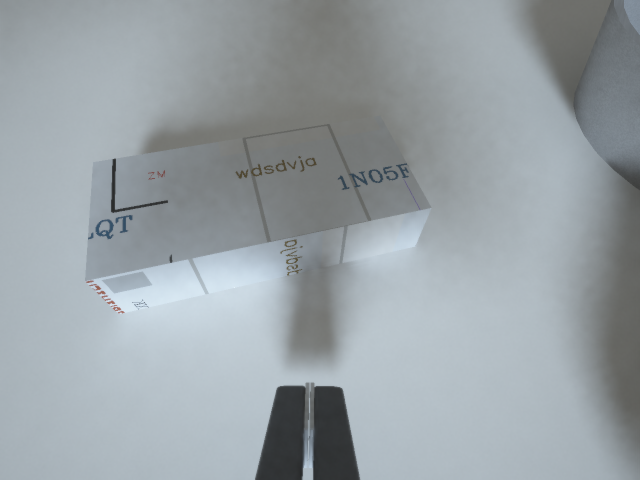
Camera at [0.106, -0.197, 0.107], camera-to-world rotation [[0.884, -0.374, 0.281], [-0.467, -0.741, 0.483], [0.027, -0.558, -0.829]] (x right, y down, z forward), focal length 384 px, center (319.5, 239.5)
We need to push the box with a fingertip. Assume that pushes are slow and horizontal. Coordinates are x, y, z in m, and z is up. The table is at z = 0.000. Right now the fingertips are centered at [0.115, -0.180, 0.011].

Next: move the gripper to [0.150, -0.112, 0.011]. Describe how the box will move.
It slides, and turns counterclockwise by about 40° (seen from above).
